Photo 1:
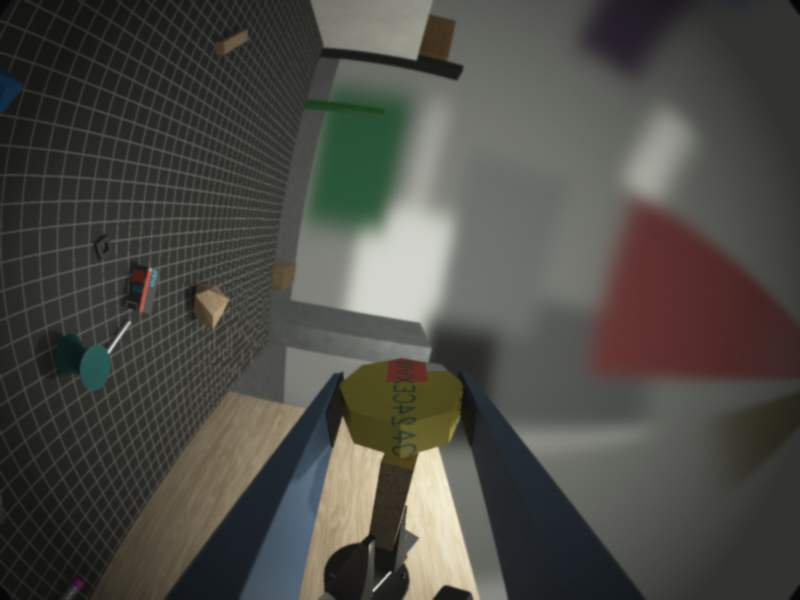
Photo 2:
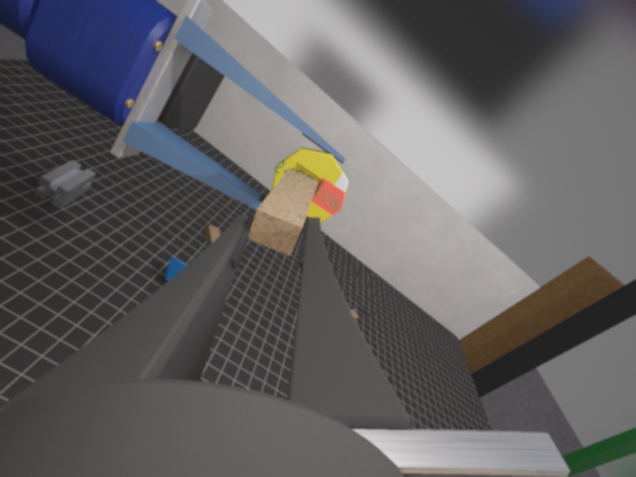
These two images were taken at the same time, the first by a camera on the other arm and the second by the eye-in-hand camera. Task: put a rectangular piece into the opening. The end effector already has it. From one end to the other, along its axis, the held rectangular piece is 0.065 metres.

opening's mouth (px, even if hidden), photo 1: x=404, y=426
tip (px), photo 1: x=402, y=452
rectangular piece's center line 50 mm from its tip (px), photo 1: x=387, y=520
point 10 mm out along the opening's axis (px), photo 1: x=404, y=444
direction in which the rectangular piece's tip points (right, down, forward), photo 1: [0.14, -0.96, -0.22]
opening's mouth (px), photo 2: x=303, y=182
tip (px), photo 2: x=299, y=185
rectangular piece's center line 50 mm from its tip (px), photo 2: x=282, y=218
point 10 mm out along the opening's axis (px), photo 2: x=302, y=185
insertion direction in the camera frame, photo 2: [-0.03, -0.32, 0.95]
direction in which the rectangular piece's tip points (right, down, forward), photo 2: [0.09, -0.41, 0.91]
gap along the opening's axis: 12.7 mm
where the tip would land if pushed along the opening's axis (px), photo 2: x=300, y=182
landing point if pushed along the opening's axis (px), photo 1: x=401, y=429

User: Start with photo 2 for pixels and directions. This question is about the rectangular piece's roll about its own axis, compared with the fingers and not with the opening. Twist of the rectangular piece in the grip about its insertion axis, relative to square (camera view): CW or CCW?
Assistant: CW

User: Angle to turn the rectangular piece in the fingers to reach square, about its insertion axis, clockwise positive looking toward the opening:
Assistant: -21°

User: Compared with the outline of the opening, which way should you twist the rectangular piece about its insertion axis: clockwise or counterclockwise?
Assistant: Twist it clockwise.

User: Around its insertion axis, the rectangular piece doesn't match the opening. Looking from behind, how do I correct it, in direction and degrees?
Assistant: Clockwise by 12°

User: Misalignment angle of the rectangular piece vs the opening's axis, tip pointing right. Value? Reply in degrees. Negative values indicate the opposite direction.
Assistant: 7

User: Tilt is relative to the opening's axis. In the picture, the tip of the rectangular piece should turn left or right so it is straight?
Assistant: left

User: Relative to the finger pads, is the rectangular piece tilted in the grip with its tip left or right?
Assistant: right

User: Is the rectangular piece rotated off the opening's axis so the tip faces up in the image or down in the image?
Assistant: up

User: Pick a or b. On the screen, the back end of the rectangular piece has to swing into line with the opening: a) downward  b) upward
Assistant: b

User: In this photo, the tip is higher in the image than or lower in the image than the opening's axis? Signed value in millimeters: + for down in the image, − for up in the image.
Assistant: -0.3

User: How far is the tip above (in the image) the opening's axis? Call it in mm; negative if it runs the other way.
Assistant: 0.3

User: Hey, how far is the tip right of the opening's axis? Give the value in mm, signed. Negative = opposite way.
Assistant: -1.9
